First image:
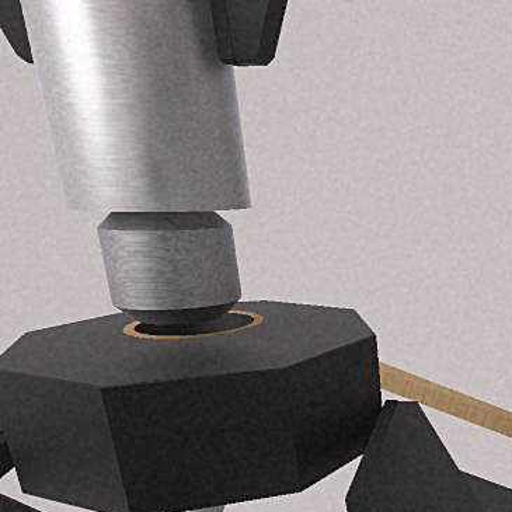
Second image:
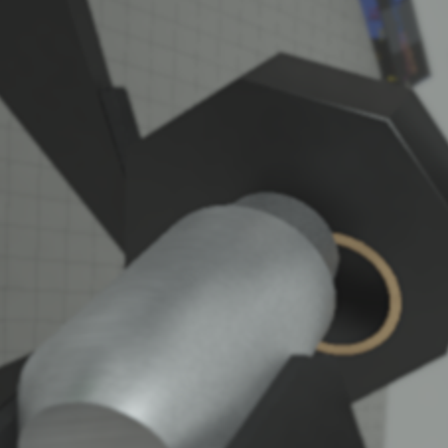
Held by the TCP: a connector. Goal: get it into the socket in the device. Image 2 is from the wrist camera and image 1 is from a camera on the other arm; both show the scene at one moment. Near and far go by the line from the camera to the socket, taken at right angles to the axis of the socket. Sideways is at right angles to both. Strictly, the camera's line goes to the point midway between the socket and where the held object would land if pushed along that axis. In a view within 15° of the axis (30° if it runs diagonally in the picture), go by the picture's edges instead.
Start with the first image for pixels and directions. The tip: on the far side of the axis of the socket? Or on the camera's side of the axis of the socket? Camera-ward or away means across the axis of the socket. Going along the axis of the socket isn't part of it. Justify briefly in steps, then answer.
The first image: tip at (182, 316), socket at (196, 323)
The second image: tip at (284, 242), socket at (333, 295)
Let g be the gap along the axis, d the offset away from the first image's camera, and s the offset to the right in the first image
s ≈ -1.5 mm
In the first image it looks 1.1 mm out along the axis: 0.98 g + 0.2 d = 1.1
In the second image it looks -8.9 mm across the axis (right is positive): 0.94 d - 0.33 s = -8.9
Solving: g = 3.2 mm, d = -10.0 mm
So: camera's side

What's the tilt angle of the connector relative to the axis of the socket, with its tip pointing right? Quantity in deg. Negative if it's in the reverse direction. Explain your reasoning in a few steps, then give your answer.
Tip at (182, 316)
30 mm back along its center line: (139, 67)
If it were straight, that would be at (136, 67)
The difference has a component of 3.5 px right
At about 9.67 px/mm, that's 3.5 / 9.67 = 0.4 mm
Its back end leans asin(0.4 / 30) = 1° that way, so its tip points left
So: -1
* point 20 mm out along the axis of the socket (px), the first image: (170, 181)
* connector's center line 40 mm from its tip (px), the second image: (154, 400)
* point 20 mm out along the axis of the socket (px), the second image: (288, 362)
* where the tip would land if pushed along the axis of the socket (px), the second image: (291, 233)
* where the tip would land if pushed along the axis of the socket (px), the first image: (186, 339)

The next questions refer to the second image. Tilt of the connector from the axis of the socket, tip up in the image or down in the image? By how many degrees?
up, 1 degree

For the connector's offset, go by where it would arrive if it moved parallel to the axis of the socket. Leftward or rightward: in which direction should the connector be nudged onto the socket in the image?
Rightward

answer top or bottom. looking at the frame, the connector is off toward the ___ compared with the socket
top

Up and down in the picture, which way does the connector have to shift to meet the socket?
Down
